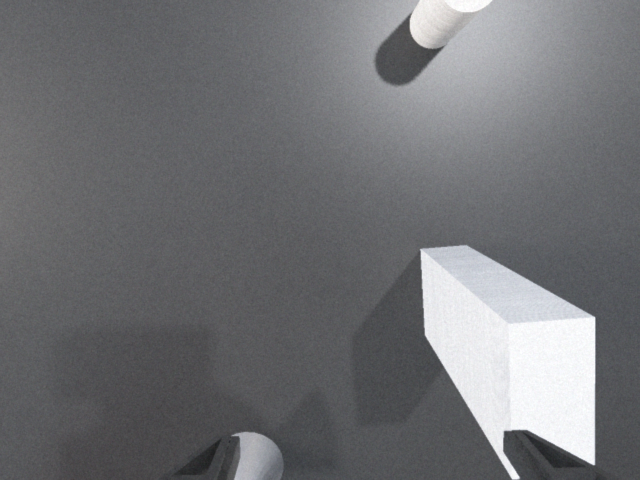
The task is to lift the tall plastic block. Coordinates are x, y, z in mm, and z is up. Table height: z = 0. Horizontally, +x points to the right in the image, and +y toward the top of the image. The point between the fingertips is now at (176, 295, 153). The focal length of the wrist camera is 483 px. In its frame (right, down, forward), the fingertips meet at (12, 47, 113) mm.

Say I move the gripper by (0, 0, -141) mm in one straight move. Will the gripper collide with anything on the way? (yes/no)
yes

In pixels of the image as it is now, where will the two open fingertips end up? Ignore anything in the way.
(285, 290) and (402, 287)

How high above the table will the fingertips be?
12 mm

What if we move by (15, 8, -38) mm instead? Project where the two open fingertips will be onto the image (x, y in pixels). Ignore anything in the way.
(310, 351) and (508, 347)

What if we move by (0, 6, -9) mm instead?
(245, 403) and (490, 398)

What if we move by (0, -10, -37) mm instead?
(260, 406) and (456, 402)

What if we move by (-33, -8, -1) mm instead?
(104, 472) and (360, 467)

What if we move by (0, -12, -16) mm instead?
(251, 452) and (476, 447)

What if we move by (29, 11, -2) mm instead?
(366, 399) and (629, 393)

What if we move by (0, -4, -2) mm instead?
(243, 456) and (499, 451)
